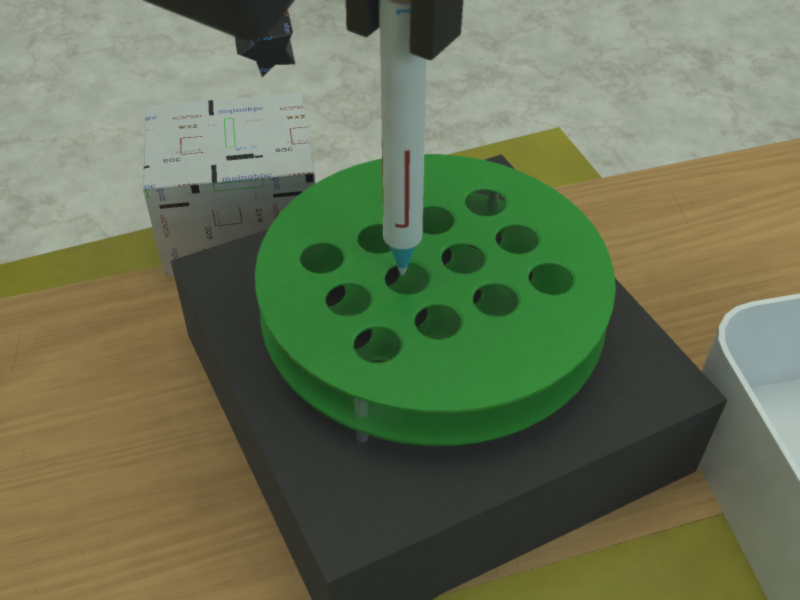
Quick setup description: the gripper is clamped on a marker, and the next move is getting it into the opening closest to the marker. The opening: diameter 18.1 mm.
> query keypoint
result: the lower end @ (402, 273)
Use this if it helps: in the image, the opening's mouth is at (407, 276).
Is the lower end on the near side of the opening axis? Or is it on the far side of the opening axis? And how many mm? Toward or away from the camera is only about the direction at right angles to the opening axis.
Far side, 2 mm
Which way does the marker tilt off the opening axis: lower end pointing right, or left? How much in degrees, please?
Right, 1 degree
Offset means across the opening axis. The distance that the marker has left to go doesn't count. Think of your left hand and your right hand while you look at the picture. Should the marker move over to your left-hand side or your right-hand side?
It should move over to the right-hand side.
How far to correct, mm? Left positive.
-2 mm
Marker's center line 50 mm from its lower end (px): (402, 177)
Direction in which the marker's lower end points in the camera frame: [0.00, 0.67, 0.74]
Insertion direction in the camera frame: [-0.01, 0.68, 0.74]
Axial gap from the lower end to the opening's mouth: 0 mm
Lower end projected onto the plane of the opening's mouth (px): (402, 274)
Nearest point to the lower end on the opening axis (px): (407, 276)
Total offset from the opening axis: 2 mm
